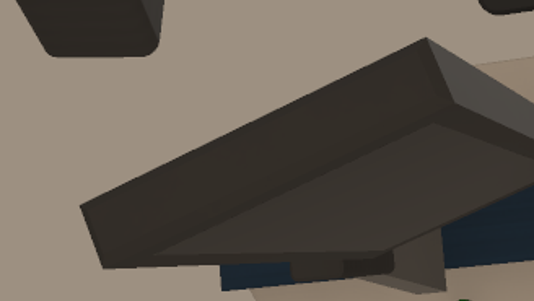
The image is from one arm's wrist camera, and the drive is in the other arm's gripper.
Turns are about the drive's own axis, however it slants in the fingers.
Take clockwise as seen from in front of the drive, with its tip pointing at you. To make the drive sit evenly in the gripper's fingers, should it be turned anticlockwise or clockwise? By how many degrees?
18° clockwise
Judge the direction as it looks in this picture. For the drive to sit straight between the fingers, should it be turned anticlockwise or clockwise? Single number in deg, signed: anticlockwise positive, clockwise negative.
-18
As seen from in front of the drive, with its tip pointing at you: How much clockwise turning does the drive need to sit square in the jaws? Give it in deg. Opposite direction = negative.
+18
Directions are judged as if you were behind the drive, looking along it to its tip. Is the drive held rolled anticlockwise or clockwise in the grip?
clockwise
